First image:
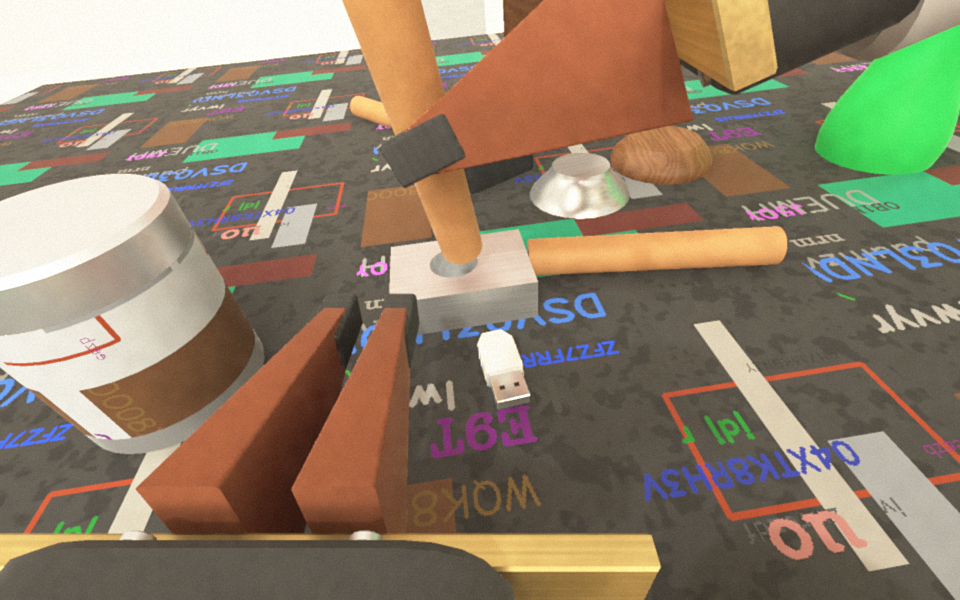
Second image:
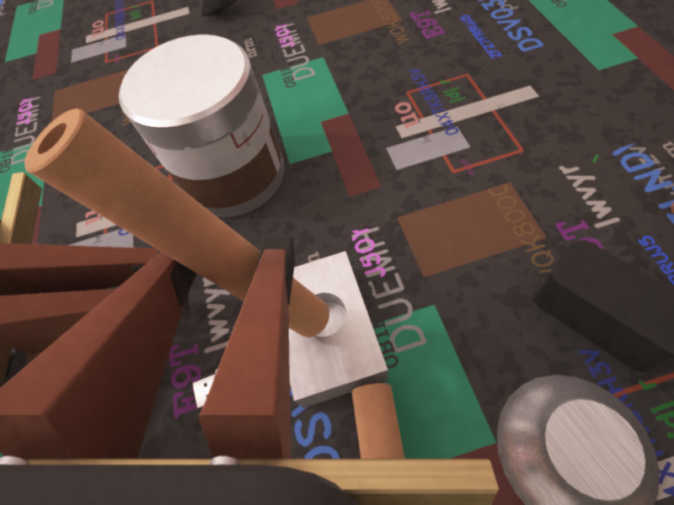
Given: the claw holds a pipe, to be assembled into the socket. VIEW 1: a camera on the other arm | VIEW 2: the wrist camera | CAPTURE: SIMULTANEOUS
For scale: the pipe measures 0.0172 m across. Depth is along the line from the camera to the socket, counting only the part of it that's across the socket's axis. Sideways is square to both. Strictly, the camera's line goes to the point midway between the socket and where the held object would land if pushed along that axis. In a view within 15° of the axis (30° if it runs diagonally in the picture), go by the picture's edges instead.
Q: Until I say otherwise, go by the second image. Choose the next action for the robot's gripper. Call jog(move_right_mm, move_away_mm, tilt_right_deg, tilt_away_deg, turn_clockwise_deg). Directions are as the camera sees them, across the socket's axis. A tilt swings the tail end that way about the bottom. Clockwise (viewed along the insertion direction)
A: jog(5.3, 3.6, 17, -10, 0)

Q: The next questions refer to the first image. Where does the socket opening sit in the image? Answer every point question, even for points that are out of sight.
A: x=453, y=262

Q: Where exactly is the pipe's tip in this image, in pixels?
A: x=461, y=247

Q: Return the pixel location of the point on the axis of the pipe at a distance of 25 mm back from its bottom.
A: x=448, y=205

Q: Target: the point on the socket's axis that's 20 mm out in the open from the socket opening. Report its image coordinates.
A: x=447, y=222

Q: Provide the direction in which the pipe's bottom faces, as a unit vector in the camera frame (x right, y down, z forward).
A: [0.14, 0.47, 0.87]

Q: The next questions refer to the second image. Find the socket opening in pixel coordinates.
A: x=323, y=314

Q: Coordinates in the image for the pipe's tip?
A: x=311, y=317

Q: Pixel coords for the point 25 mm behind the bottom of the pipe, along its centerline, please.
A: x=279, y=295

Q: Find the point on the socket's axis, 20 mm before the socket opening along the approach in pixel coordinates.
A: x=316, y=296

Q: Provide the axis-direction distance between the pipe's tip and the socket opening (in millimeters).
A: 11

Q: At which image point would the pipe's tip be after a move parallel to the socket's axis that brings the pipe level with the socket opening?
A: x=315, y=325

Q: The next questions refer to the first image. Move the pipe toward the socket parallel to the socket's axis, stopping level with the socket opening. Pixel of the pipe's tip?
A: x=464, y=267
